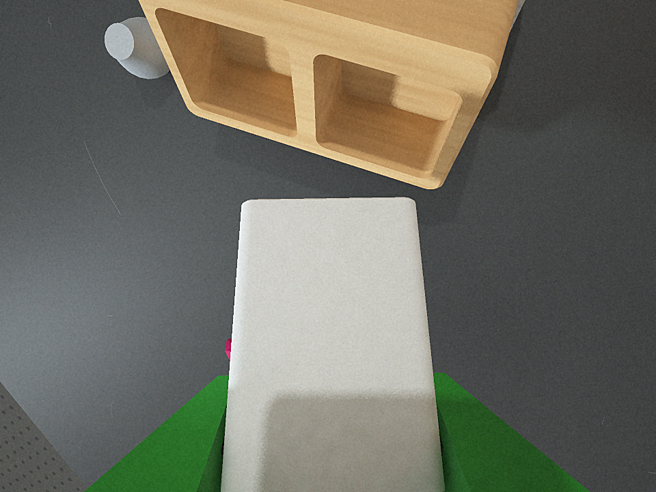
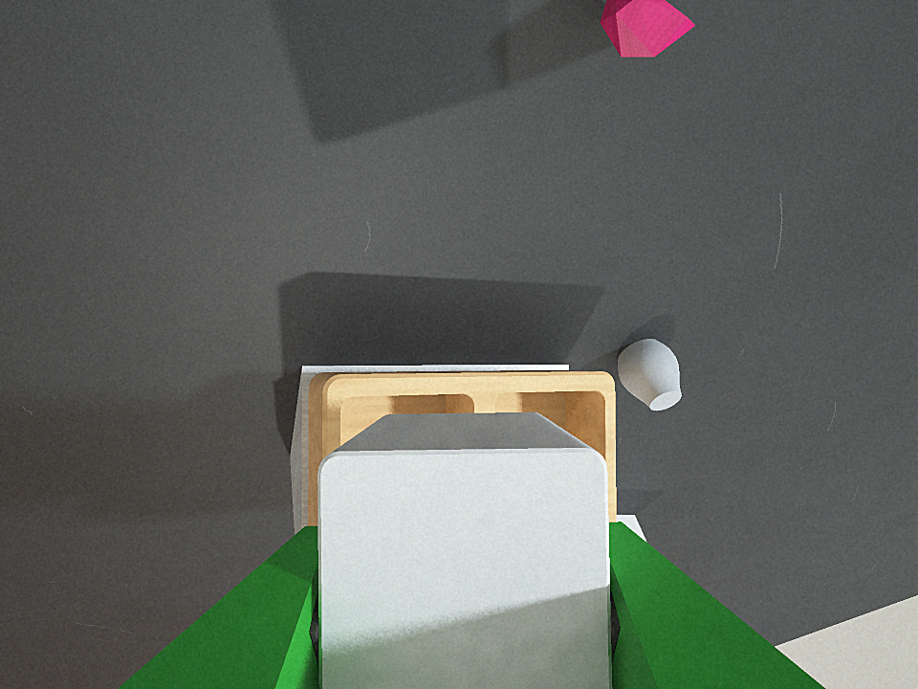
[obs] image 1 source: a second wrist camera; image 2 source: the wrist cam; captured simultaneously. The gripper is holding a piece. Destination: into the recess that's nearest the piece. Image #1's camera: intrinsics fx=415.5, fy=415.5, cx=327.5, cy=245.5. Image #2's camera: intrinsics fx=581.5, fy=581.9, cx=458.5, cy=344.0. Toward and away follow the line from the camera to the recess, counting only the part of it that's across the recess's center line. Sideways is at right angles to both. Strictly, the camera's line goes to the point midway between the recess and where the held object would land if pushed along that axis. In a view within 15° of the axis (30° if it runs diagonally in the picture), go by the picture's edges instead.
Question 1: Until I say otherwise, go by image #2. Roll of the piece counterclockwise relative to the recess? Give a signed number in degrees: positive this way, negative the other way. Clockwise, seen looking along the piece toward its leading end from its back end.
1
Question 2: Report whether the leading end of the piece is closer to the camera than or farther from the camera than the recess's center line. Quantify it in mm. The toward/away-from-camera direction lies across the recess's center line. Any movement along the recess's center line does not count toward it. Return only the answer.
1.9 mm farther
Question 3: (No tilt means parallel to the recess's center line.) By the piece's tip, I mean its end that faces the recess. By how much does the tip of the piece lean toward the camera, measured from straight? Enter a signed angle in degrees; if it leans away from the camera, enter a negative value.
-18°
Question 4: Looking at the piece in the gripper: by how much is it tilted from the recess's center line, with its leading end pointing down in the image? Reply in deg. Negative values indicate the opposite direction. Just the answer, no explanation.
-11
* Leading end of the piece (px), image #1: x=328, y=233
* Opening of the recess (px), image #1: x=378, y=124
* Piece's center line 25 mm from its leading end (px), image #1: x=330, y=316
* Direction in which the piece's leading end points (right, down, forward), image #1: [-0.01, -0.93, 0.37]
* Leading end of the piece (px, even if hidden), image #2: x=462, y=497
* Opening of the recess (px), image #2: x=410, y=464
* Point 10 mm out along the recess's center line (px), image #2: x=419, y=470
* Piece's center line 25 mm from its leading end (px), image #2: x=463, y=524
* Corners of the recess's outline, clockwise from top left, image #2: x=340, y=396, x=474, y=393, x=474, y=527, x=340, y=543
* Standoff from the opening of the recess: 43.8 mm
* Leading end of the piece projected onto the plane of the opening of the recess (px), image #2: x=414, y=468
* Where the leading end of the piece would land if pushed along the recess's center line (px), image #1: x=374, y=120
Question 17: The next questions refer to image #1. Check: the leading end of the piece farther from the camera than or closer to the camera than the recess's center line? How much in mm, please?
1.2 mm closer
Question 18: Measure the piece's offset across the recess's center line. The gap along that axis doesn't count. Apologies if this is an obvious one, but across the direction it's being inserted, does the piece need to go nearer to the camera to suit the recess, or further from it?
further
